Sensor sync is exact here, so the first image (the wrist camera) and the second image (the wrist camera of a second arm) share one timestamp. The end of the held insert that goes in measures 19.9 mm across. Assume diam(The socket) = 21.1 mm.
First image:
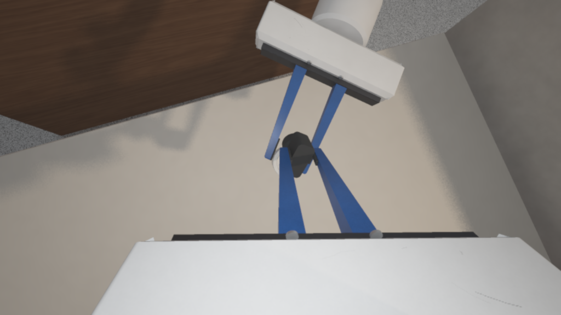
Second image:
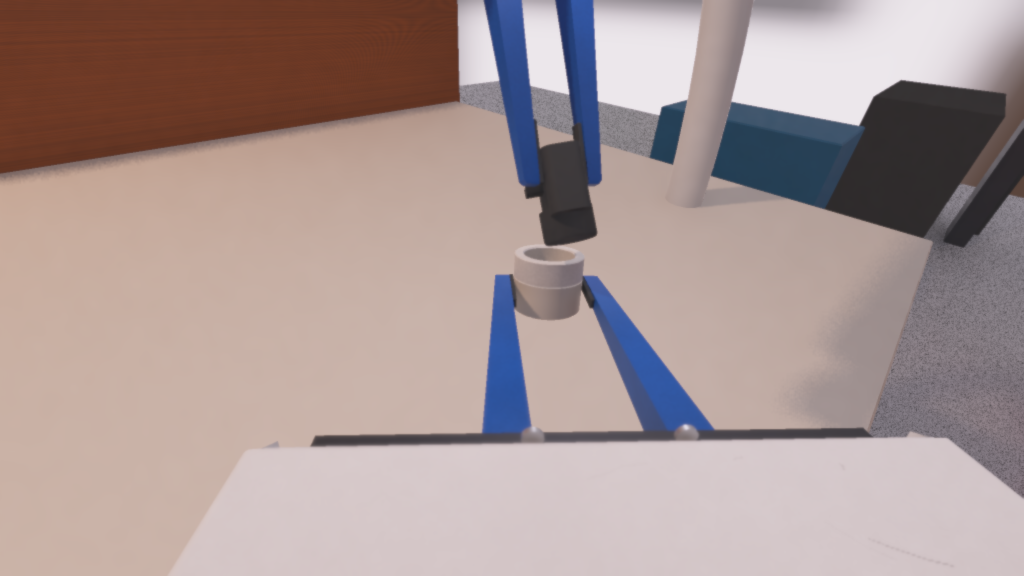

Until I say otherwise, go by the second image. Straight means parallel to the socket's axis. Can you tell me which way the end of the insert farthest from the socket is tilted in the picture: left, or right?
Left

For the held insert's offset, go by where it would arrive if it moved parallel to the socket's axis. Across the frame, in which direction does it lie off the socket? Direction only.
right

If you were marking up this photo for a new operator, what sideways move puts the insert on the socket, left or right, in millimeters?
Left, 8 mm

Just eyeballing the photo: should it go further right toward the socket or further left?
It should go further left.

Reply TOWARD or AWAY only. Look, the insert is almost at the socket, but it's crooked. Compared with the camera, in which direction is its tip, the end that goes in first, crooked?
TOWARD

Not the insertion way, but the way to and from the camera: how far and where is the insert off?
17 mm too close to the camera

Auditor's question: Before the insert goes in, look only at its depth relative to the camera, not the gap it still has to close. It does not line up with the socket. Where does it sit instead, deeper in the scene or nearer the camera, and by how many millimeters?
Nearer the camera, 17 mm

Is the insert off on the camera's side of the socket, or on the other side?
the camera's side
